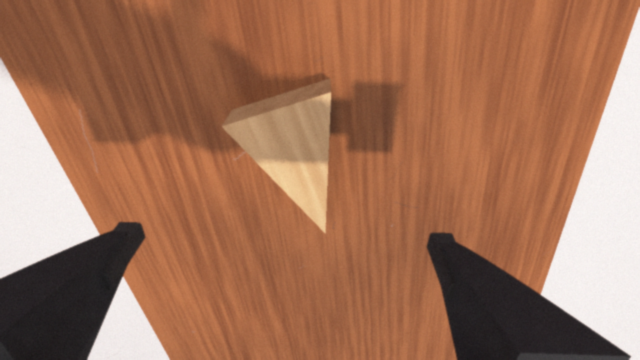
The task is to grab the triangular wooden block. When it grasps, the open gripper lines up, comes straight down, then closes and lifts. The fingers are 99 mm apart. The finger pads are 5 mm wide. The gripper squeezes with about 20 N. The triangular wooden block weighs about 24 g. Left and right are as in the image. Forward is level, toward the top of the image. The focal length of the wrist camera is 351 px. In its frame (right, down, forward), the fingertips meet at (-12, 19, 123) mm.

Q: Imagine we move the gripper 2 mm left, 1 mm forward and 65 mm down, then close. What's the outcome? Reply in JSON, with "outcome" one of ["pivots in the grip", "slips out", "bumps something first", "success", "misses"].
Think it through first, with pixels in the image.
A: Open fingertips: (196, 145) and (392, 152)
Their height above the table: 8 mm
Way in: clear.
The fingers overlap it by 13 mm from their tips.
Width at the pads: 37 mm
Once gripped, the pads press on it about 20° from head-on.
Weight: about 24 g
Center of mass: (295, 147), 3 mm horizontally from the middle of where it's gripped
The pads can hold that.
Answer: {"outcome": "success"}

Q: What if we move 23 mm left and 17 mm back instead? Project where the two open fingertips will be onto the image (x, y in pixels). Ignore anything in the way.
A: (93, 263) and (358, 272)

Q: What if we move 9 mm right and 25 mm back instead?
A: (185, 280) and (441, 288)

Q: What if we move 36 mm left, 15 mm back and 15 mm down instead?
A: (82, 235) and (325, 243)

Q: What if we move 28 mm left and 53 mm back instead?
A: (112, 324) and (343, 332)

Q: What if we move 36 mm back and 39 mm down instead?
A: (197, 235) and (396, 241)

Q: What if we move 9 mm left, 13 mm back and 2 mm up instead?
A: (127, 259) and (399, 268)

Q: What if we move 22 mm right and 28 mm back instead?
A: (219, 286) and (471, 294)
